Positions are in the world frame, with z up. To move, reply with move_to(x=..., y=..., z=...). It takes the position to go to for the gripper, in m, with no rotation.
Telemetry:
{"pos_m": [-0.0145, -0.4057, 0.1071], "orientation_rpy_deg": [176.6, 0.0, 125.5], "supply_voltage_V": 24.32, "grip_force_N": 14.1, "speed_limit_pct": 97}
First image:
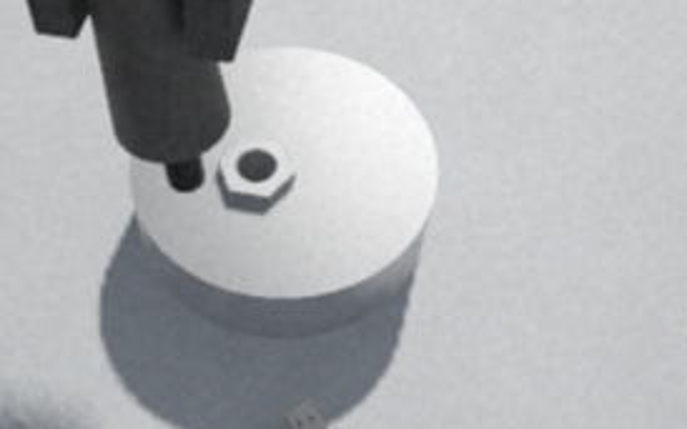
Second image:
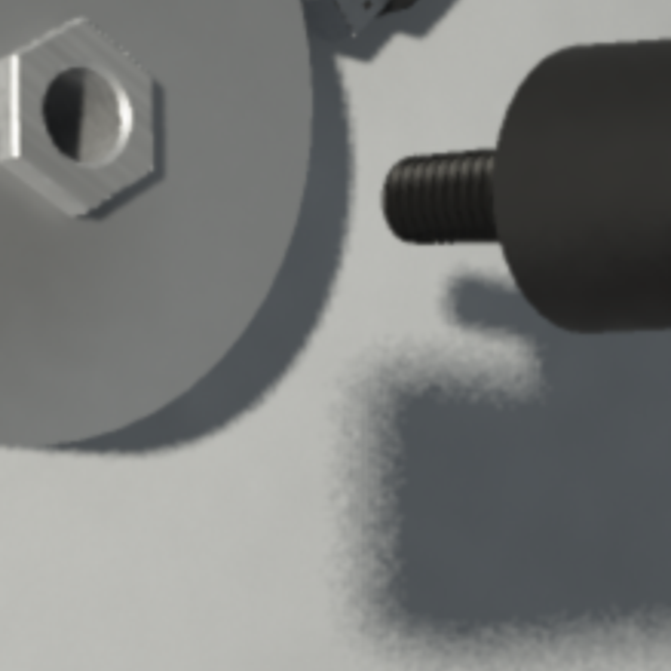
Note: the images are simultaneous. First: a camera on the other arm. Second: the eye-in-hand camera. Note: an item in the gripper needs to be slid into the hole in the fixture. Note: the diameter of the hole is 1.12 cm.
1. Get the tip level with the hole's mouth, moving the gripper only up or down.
move_to(x=-0.0145, y=-0.4057, z=0.0818)

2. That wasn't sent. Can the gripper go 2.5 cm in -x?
move_to(x=-0.0395, y=-0.4057, z=0.1071)
